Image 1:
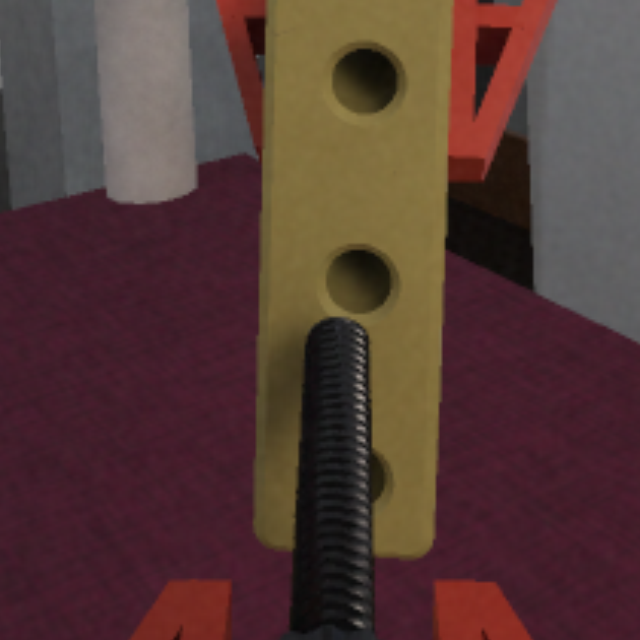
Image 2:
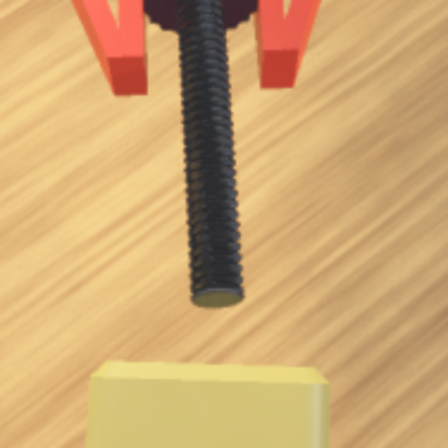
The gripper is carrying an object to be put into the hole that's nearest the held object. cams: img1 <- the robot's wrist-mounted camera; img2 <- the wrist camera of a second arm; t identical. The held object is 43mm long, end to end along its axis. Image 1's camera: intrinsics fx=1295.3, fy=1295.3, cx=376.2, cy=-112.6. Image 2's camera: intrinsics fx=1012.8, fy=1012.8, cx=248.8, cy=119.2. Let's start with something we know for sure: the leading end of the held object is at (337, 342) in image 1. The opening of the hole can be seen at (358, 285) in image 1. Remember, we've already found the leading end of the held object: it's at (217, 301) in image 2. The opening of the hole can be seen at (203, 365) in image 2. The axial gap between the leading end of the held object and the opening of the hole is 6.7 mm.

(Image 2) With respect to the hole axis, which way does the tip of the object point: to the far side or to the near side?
Near side
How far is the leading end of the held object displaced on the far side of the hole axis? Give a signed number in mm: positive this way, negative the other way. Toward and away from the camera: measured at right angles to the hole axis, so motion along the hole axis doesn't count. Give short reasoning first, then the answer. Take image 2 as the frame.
Image 2: tip at (217, 301), hole at (203, 365)
Image 1: tip at (337, 342), hole at (358, 285)
Let g be the gap along the axis, d the offset away from image 2's camera, and s the offset to the right in image 2
s ≈ 1.3 mm
In image 2 it looks 6.7 mm out along the axis: 1.0 g = 6.7
In image 1 it looks 5.2 mm out along the axis: 0.36 g + 0.92 d + 0.17 s = 5.2
Solving: g = 6.7 mm, d = 2.8 mm
=> 2.8
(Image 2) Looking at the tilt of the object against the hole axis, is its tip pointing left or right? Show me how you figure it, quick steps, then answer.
Tip at (217, 301)
30 mm back along its center line: (203, 56)
If it were straight, that would be at (227, 30)
The difference has a component of 23.4 px left
At about 8.66 px/mm, that's 23.4 / 8.66 = 2.7 mm
Its tail end leans asin(2.7 / 30) = 5° that way, so its tip points right
=> Right
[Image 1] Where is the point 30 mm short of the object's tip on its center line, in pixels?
(332, 619)
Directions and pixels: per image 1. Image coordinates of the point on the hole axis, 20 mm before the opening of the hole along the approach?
(337, 377)
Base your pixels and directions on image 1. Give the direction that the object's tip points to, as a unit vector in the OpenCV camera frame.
[-0.02, -0.30, 0.95]
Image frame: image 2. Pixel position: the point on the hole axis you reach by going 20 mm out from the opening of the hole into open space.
(210, 171)
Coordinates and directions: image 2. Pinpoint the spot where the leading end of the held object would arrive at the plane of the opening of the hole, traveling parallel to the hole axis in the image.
(215, 366)
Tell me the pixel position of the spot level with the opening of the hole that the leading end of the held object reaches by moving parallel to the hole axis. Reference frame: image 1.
(344, 313)
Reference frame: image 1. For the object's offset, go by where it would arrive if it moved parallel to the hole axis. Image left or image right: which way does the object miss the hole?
Image left
